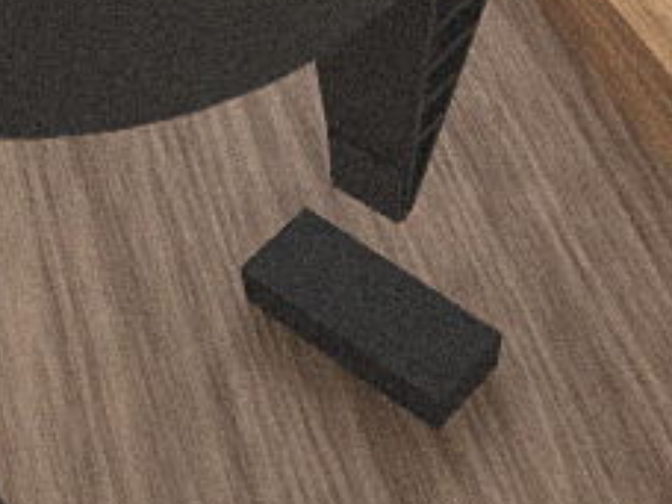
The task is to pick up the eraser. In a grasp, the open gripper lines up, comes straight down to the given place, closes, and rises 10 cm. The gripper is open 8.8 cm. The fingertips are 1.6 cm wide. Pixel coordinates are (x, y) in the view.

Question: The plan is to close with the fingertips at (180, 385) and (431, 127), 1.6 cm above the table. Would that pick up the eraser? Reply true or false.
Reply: false
